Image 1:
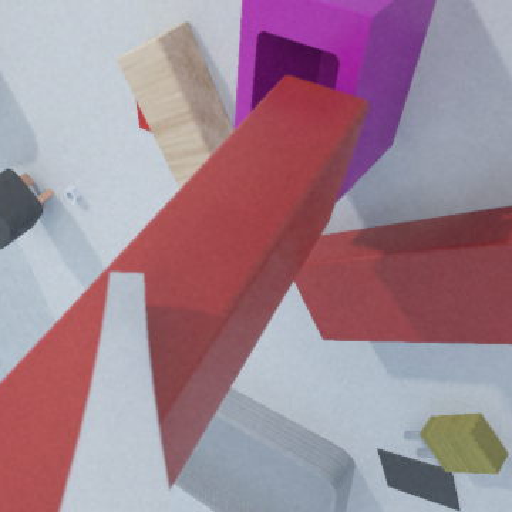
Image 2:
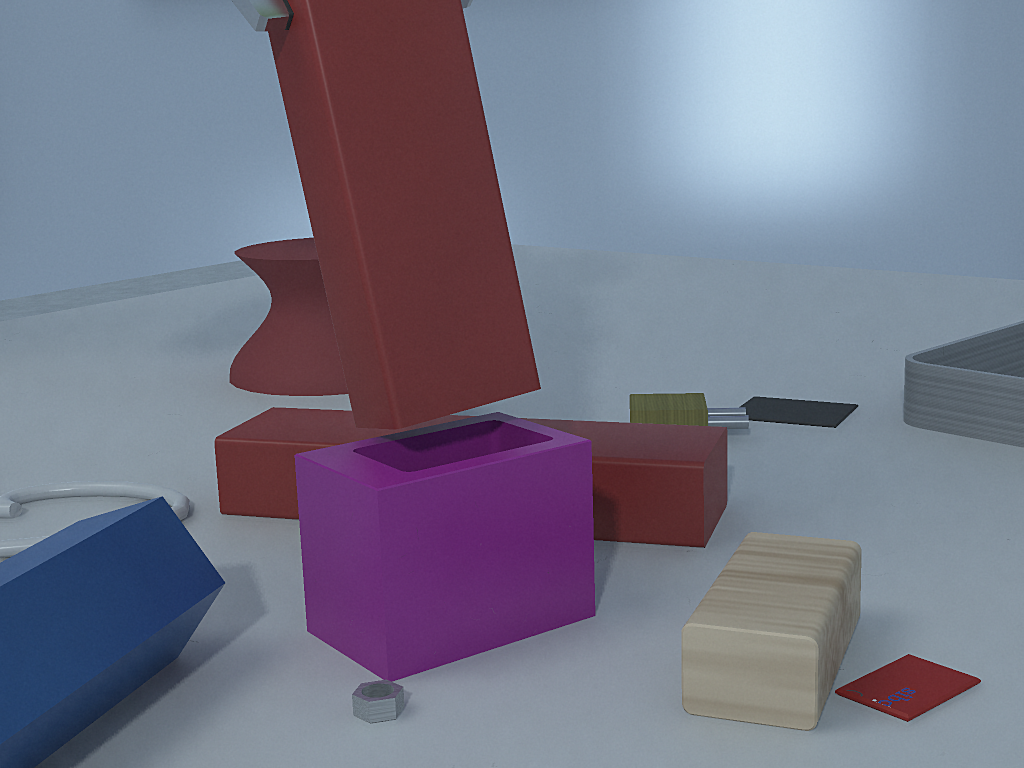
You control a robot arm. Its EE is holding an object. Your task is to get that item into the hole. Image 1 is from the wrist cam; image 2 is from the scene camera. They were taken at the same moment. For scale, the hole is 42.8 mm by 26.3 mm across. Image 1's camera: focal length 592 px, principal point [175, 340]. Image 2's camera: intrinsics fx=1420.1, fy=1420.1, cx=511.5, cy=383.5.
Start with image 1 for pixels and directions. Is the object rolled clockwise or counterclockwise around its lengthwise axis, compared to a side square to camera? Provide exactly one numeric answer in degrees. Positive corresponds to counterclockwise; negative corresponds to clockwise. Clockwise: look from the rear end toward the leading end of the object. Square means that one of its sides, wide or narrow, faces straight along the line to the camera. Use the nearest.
+18.3
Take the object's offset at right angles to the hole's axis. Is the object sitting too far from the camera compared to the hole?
No
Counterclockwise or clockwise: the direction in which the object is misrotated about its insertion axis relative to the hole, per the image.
clockwise
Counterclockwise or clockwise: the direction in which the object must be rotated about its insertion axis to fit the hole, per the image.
counterclockwise
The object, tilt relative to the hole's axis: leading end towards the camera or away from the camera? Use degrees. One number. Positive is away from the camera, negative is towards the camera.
+9.7
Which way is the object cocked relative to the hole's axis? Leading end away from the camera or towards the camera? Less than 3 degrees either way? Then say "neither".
Away
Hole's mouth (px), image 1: [288, 114]
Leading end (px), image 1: [307, 155]
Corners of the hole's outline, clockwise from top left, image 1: [257, 28], [341, 56], [314, 189], [246, 160]
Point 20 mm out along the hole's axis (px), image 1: [250, 145]
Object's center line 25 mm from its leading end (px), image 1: [275, 198]
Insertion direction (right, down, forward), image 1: [0.63, -0.62, 0.47]
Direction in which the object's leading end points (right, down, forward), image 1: [0.47, -0.65, 0.59]
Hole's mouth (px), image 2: [453, 444]
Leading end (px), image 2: [448, 407]
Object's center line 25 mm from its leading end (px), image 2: [427, 309]
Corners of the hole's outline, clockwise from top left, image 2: [348, 450], [494, 419], [557, 438], [407, 473]
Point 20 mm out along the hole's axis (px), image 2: [450, 363]
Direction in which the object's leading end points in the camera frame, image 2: [0.20, 0.97, 0.11]
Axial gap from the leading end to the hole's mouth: 6.0 mm
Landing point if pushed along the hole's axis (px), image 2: [449, 431]
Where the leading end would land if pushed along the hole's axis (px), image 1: [317, 145]
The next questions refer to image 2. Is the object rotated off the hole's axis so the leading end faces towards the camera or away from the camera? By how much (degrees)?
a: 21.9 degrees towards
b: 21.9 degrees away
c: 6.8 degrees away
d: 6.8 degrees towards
d
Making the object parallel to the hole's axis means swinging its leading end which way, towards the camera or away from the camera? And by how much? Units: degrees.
6.8 degrees away
